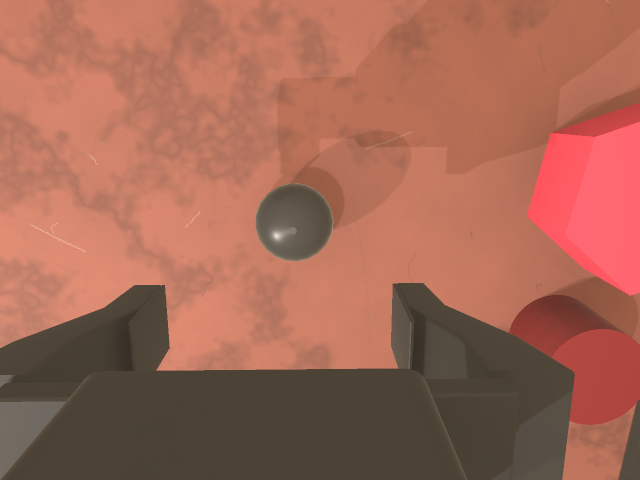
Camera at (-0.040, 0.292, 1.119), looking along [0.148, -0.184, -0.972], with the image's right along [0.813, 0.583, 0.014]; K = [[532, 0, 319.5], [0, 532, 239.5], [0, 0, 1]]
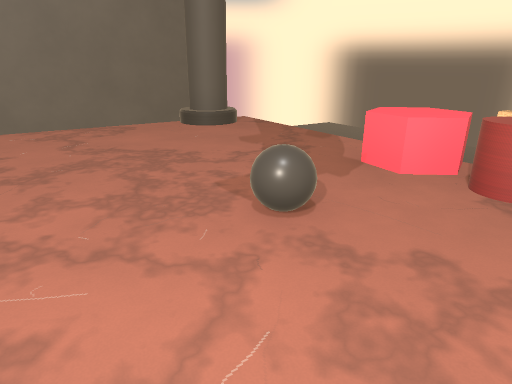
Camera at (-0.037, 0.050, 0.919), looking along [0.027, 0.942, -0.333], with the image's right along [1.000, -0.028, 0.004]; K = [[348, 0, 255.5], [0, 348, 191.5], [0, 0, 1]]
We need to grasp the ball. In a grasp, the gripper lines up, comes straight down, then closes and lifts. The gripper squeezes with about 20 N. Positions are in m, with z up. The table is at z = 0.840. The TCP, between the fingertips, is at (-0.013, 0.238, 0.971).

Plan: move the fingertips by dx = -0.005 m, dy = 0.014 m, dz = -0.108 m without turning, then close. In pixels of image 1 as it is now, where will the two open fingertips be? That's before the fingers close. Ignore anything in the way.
(232, 205) and (368, 205)

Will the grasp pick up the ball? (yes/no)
yes

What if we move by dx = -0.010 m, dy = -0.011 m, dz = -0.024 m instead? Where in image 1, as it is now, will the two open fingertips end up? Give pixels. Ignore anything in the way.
(145, 298) and (340, 297)

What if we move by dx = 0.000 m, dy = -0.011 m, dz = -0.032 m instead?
(175, 306) and (360, 304)

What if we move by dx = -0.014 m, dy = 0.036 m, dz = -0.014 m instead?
(201, 184) and (418, 183)

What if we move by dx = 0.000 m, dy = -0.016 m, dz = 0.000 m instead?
(139, 356) and (359, 354)

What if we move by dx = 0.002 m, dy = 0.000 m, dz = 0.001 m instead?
(172, 322) and (398, 320)

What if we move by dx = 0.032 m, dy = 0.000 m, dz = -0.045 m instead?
(268, 317) and (439, 316)
